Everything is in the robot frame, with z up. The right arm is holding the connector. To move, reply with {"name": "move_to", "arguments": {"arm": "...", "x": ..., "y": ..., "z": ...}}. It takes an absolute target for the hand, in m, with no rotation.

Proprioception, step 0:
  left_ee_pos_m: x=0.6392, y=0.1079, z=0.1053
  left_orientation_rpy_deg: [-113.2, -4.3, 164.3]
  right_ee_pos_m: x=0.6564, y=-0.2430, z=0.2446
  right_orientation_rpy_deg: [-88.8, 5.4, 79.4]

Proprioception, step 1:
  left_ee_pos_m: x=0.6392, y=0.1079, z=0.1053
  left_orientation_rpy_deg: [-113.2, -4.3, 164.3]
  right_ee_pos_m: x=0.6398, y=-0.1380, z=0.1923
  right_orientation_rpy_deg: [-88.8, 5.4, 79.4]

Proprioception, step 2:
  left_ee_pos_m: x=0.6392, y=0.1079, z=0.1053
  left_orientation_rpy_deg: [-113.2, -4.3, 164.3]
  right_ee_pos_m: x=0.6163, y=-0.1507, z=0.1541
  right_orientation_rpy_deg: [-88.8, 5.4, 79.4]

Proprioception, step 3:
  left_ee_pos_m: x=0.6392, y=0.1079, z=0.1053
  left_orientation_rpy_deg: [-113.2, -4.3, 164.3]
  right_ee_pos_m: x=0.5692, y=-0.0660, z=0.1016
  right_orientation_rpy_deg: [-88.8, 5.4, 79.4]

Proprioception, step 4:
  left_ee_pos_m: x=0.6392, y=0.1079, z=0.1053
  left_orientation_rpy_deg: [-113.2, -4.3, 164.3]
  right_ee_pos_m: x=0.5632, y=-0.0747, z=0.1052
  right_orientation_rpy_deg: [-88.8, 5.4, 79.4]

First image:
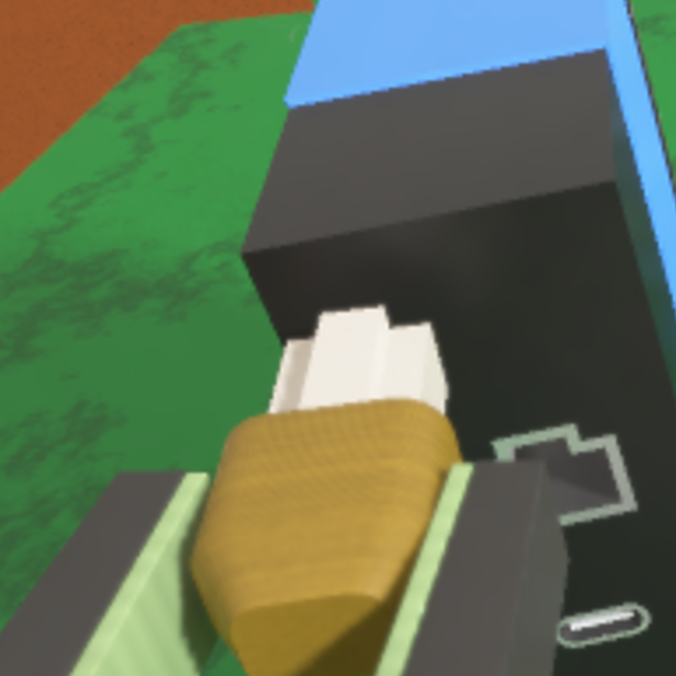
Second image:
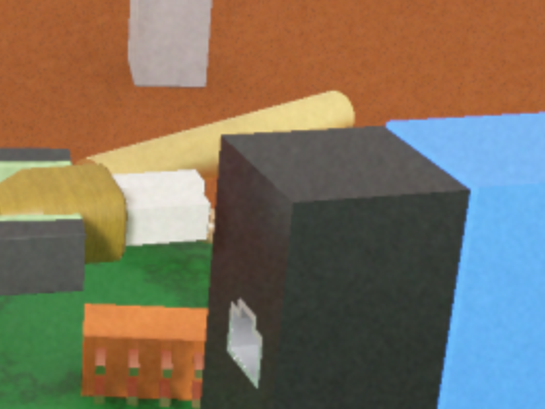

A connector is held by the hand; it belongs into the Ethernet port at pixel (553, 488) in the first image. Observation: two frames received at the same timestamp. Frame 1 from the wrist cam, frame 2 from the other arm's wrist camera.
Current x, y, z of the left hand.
x=0.6392, y=0.1079, z=0.1053
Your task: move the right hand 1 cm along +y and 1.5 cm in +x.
{"name": "move_to", "arguments": {"arm": "right", "x": 0.5782, "y": -0.0647, "z": 0.1052}}
